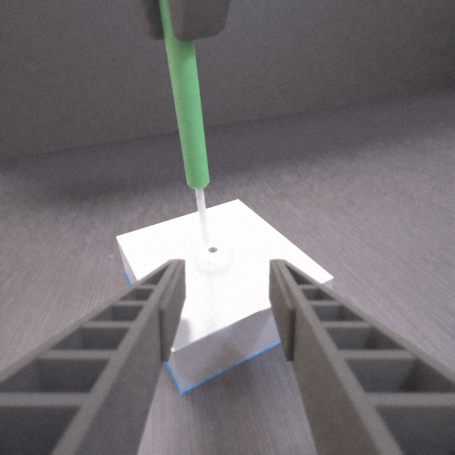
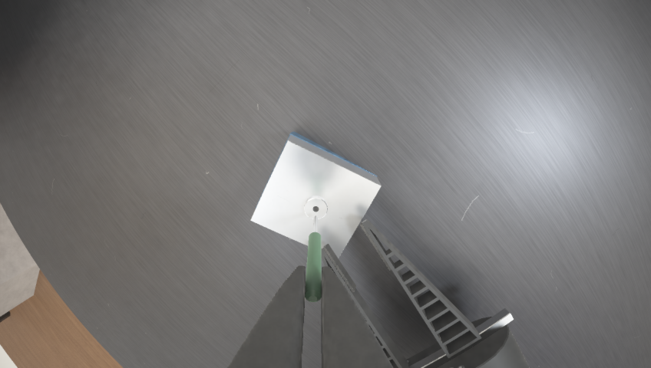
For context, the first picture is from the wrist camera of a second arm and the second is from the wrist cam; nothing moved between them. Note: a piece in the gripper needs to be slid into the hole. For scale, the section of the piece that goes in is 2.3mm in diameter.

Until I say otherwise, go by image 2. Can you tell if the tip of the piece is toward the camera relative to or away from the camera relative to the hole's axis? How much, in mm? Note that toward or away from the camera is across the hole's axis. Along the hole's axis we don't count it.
away, 2.9 mm

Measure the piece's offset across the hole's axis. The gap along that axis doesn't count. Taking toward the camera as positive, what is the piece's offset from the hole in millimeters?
-2.9 mm

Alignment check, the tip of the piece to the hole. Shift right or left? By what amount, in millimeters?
left, 0.1 mm

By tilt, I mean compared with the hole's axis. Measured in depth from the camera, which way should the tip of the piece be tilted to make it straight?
Away from the camera
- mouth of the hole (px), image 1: (212, 249)
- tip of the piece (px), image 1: (207, 248)
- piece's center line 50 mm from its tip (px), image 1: (186, 92)
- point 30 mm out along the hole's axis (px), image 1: (206, 168)
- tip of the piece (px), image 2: (315, 215)
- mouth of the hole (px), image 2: (315, 209)
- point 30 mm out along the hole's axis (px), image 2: (315, 232)
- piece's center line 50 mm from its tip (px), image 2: (314, 266)
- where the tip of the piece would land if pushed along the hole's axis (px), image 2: (315, 213)
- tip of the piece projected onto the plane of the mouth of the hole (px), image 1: (207, 254)
